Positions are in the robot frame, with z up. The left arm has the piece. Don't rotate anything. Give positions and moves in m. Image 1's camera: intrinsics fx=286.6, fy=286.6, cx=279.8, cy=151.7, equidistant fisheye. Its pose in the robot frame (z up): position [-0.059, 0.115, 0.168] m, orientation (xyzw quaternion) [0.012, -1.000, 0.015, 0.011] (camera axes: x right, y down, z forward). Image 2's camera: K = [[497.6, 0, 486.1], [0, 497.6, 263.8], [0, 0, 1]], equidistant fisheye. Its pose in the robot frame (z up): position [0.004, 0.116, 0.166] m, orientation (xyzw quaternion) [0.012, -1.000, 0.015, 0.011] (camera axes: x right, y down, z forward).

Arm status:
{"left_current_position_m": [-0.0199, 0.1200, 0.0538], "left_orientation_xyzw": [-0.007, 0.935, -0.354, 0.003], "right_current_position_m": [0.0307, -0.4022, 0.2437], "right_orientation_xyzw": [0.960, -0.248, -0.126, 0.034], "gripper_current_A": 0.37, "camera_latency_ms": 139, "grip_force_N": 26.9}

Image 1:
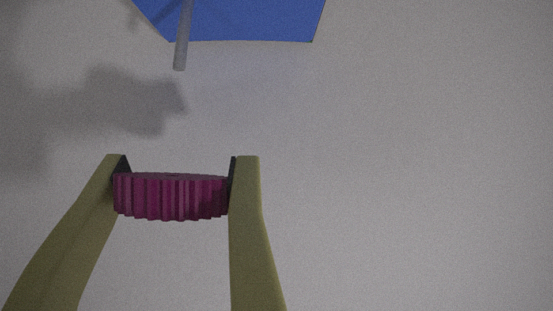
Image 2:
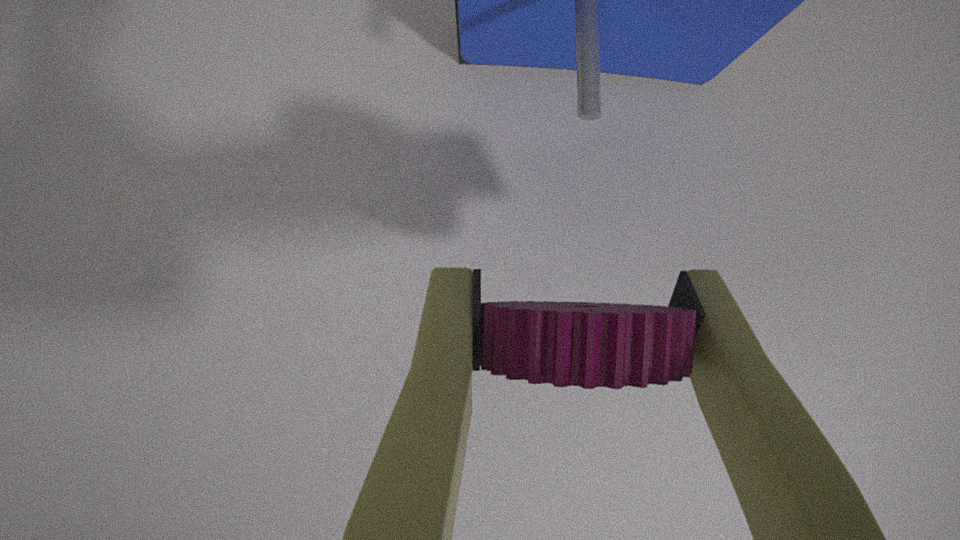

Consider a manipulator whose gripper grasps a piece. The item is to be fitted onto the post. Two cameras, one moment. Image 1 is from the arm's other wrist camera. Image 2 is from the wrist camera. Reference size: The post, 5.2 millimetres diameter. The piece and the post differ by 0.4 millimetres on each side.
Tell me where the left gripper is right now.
[-0.0199, 0.1200, 0.0538]

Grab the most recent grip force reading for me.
26.9 N
